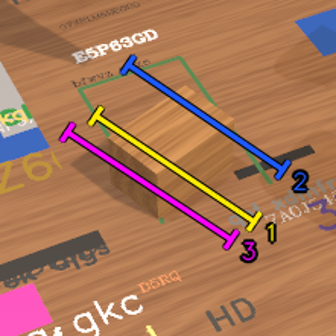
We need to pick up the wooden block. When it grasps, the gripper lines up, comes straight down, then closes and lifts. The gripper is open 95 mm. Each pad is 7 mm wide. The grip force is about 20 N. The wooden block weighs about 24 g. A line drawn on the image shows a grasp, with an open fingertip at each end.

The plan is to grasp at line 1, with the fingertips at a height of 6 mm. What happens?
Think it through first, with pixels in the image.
Open fingertips: (95, 115) and (254, 221)
Way in: clear.
The fingers overlap it by 23 mm from their tips.
Width at the pads: 29 mm
Once gripped, the pads press on it head-on.
Weight: about 24 g
Center of mass: (171, 151), 1 mm horizontally from the middle of where it's gripped
The pads can hold that.
Answer: It's held firmly, and lifts cleanly.
